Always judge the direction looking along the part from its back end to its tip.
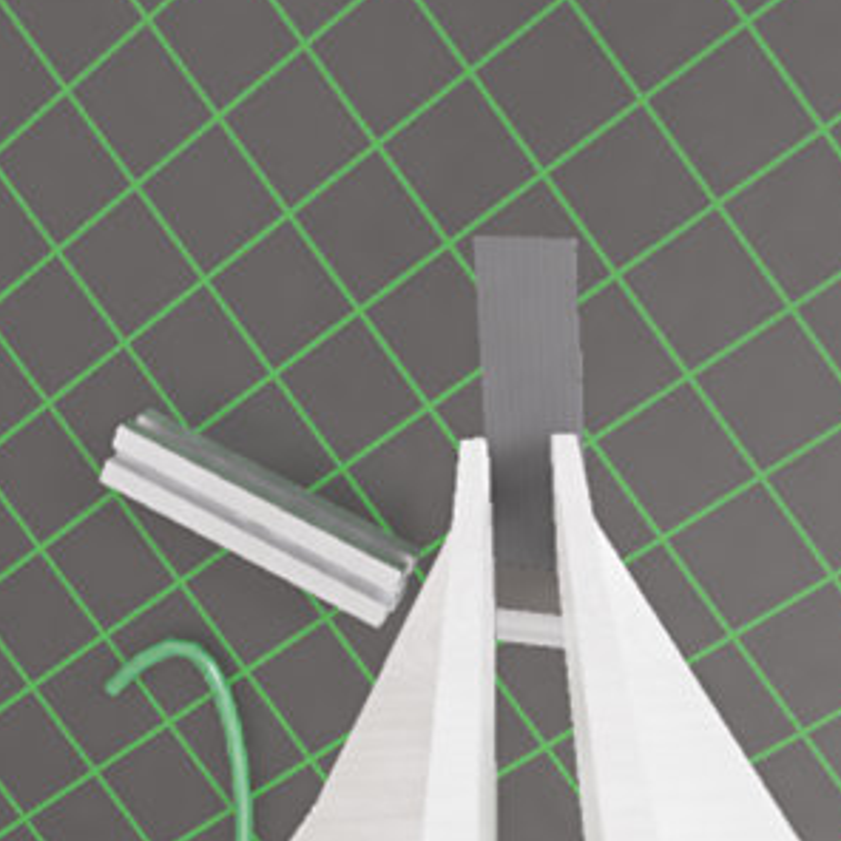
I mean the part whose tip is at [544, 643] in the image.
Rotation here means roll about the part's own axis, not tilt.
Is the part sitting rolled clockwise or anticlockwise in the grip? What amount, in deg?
22.3 deg clockwise
